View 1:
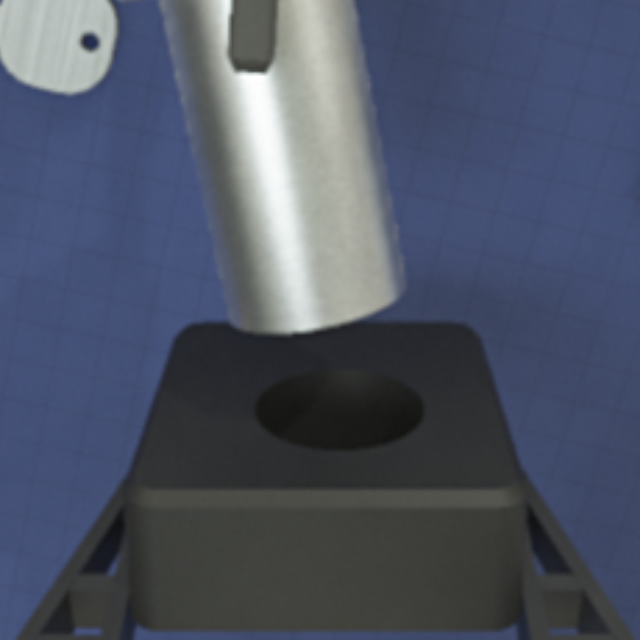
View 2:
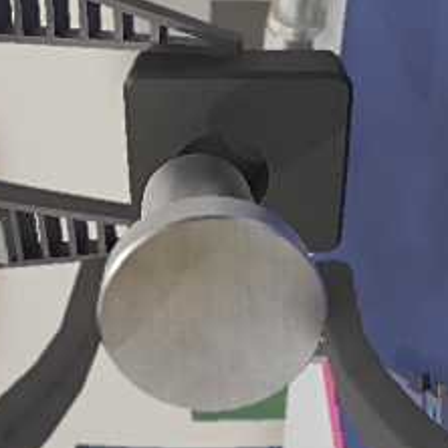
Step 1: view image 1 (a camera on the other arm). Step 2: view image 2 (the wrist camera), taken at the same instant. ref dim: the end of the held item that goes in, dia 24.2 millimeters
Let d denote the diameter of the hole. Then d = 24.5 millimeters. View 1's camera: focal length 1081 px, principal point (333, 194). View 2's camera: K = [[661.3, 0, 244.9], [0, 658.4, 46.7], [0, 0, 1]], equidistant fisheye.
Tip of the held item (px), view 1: (317, 299)
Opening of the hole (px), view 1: (339, 407)
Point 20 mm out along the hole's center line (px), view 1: (339, 276)
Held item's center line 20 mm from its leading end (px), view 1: (288, 155)
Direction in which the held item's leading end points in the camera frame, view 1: [0.19, 0.96, 0.19]
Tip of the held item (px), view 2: (197, 205)
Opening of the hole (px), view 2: (219, 178)
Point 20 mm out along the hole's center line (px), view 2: (218, 220)
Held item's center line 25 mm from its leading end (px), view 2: (203, 250)
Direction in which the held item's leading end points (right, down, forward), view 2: [-0.11, -0.10, 0.99]
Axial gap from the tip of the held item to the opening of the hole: 0.018 m
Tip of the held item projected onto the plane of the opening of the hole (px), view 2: (200, 168)
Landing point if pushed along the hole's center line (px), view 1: (318, 423)
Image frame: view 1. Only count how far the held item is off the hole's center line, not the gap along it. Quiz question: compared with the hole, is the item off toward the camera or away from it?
Toward it
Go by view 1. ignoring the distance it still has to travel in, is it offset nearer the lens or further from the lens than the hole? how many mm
nearer the lens, 5 mm
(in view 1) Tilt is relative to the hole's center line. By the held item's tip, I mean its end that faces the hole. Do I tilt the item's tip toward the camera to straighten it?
No.
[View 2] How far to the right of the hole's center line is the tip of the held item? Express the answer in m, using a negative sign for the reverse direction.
-0.005
